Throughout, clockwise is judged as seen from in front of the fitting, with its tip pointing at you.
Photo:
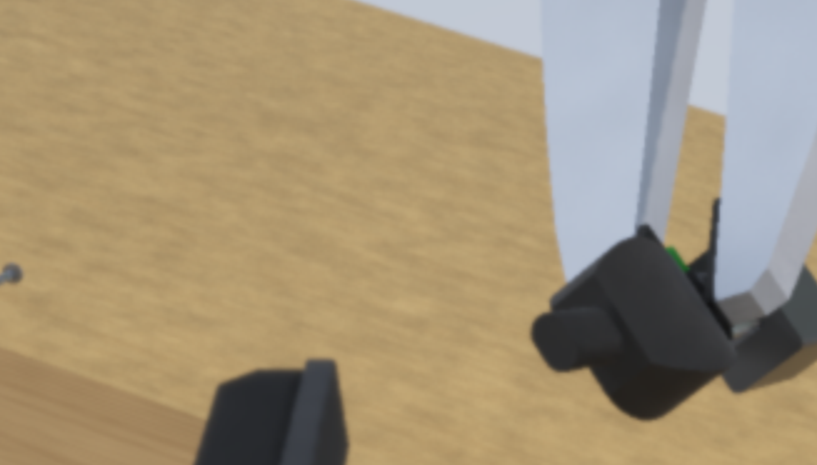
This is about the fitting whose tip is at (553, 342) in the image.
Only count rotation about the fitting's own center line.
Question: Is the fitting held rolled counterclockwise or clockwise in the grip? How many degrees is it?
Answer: 18.6 degrees counterclockwise

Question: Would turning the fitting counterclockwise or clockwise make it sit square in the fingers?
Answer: Clockwise
